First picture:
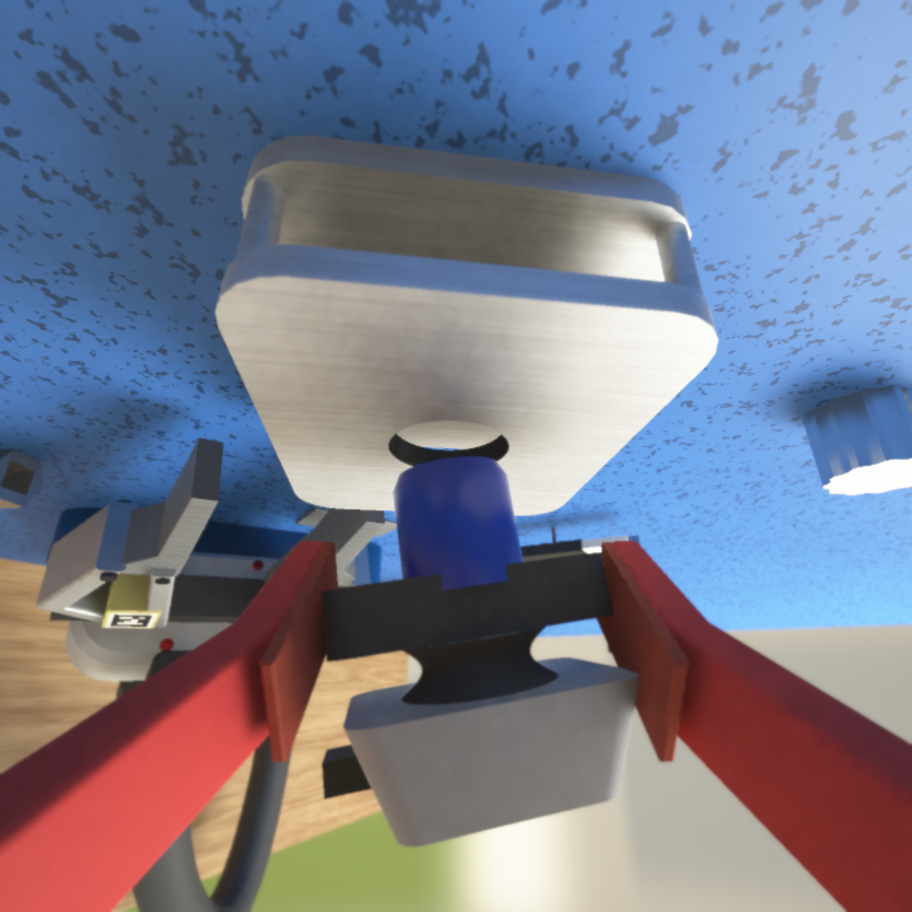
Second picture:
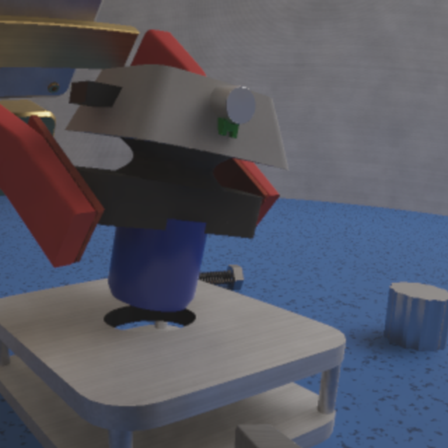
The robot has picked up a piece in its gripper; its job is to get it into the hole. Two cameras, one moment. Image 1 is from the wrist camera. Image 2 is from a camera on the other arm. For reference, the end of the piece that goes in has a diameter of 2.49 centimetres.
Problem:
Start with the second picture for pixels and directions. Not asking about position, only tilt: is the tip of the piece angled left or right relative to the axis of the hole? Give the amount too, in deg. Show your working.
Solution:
Tip at [149, 298]
50 mm back along its center line: [180, 121]
If it were straight, that would be at [142, 119]
The difference has a component of 37.1 px right
At about 3.79 px/mm, that's 37.1 / 3.79 = 9.8 mm
Its tail end leans asin(9.8 / 50) = 11° that way, so its tip points left
Answer: left, 11°
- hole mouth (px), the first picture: [448, 448]
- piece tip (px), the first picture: [448, 472]
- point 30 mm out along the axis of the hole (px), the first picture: [447, 586]
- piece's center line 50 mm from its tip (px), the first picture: [485, 724]
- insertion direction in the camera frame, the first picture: [0.00, -0.91, 0.41]
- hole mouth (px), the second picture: [149, 316]
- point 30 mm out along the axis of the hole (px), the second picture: [146, 212]
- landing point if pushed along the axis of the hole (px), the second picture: [149, 316]
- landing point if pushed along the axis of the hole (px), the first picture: [448, 448]
